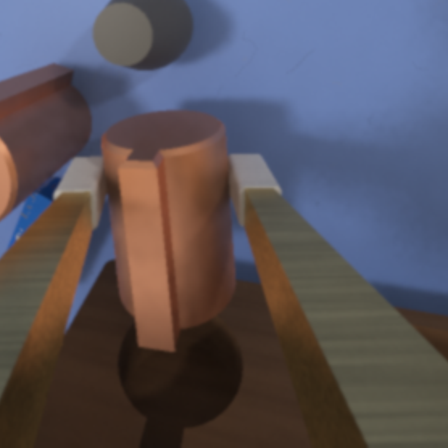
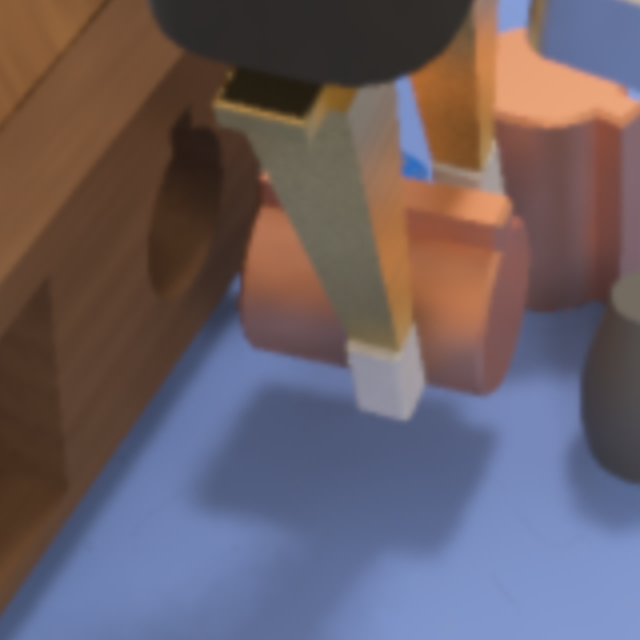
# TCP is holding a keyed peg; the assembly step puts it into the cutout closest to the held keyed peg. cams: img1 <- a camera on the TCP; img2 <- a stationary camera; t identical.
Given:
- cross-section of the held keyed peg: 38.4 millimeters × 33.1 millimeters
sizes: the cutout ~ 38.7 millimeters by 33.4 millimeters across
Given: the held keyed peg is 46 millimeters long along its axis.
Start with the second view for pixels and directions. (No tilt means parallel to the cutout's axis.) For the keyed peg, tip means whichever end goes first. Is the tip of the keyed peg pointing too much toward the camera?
Yes
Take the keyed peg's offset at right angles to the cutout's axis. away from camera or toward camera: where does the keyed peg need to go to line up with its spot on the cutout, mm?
toward camera, 7 mm
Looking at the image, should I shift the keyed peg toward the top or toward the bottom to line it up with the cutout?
Shift it toward the top of the image.
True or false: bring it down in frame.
False
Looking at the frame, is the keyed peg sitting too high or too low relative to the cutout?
Too low
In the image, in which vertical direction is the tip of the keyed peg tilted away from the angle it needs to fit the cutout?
Down
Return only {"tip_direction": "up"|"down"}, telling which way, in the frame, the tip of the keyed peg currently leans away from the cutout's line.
{"tip_direction": "down"}
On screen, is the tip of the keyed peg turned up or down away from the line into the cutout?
down
